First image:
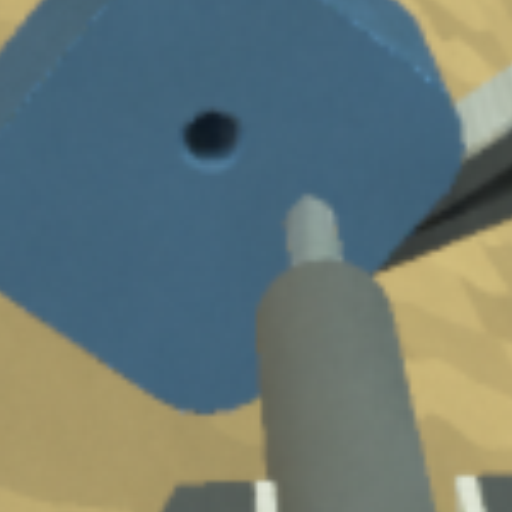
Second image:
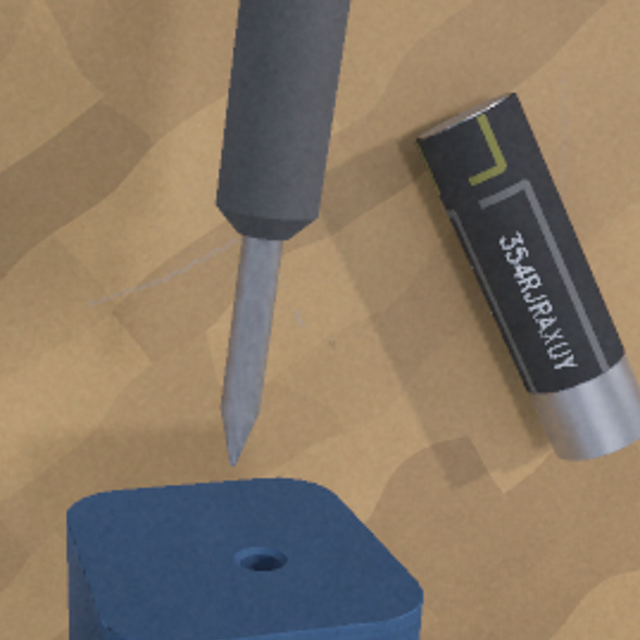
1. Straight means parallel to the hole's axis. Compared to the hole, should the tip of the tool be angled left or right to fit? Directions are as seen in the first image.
Left.

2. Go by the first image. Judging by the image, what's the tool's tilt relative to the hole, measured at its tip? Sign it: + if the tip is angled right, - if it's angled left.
2°

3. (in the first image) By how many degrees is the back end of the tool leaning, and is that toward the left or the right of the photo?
2°, toward the left.

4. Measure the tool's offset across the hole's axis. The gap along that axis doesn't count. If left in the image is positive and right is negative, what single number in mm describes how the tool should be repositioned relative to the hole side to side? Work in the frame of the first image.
+6 mm

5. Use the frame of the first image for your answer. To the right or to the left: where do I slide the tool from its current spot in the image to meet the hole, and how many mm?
To the left, 6 mm

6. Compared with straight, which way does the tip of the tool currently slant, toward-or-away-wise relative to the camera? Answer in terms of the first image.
Away from the camera
